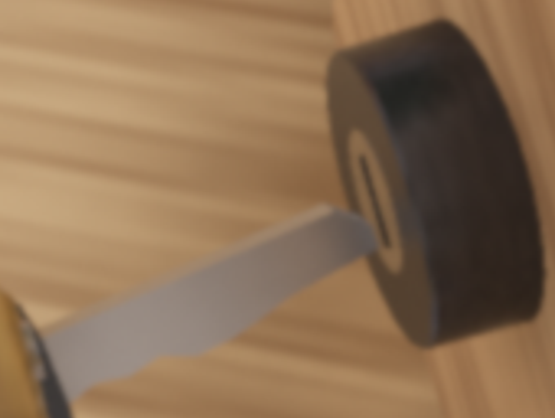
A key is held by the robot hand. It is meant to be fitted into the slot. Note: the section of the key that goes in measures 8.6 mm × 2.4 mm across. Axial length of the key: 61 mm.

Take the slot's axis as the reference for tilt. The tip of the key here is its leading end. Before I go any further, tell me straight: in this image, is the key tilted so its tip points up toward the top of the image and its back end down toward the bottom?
Yes
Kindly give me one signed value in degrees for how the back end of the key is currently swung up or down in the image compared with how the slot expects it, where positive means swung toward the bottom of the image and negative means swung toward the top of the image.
+7.5°
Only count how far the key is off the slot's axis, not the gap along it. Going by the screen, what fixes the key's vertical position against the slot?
Bring it higher
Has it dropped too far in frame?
Yes
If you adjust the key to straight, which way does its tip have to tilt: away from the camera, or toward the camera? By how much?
Toward the camera, 4.3 degrees
